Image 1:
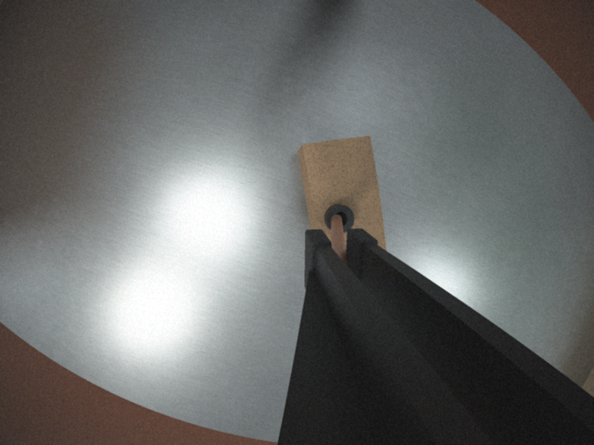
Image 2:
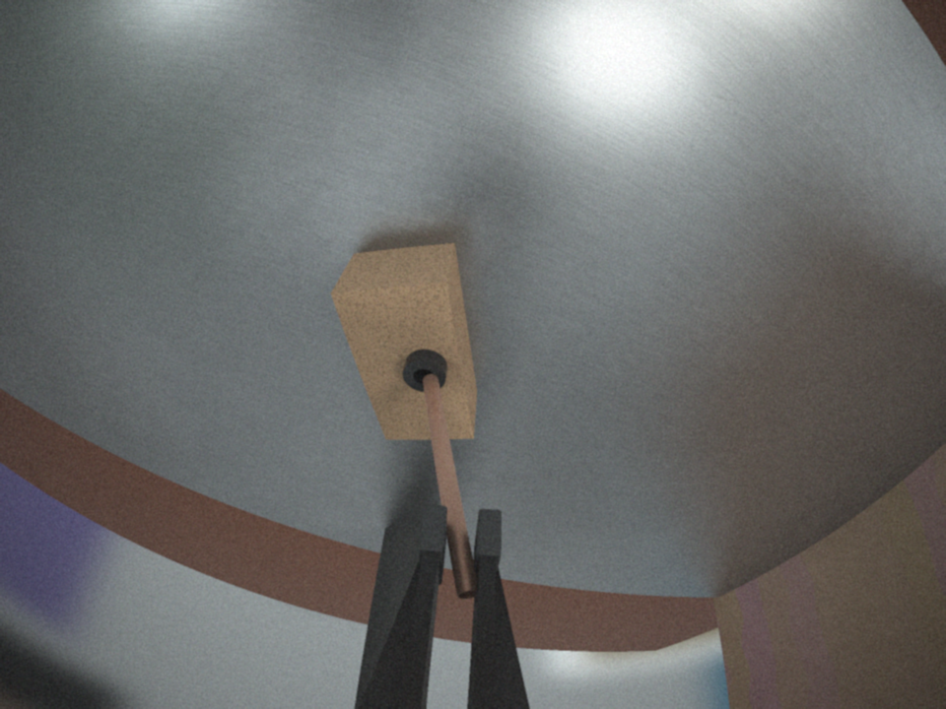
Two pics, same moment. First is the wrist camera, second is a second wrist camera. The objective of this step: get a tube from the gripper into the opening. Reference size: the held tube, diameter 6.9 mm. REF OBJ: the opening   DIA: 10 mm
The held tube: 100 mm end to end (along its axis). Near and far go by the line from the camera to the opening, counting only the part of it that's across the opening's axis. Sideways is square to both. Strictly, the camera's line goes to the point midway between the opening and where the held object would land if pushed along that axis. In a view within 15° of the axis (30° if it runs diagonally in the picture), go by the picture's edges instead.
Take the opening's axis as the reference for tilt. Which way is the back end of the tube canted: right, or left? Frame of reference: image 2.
It's canted right.
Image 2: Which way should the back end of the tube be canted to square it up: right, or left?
It should be canted left.
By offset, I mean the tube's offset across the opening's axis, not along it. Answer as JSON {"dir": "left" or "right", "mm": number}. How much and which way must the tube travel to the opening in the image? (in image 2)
{"dir": "left", "mm": 3.1}
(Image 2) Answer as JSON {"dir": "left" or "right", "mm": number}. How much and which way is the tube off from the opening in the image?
{"dir": "right", "mm": 3.1}
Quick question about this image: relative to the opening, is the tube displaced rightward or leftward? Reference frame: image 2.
It's displaced rightward.
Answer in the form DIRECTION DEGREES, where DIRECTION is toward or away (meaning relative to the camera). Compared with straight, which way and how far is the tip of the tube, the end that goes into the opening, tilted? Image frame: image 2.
away 7
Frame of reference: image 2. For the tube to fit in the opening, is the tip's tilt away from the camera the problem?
Yes
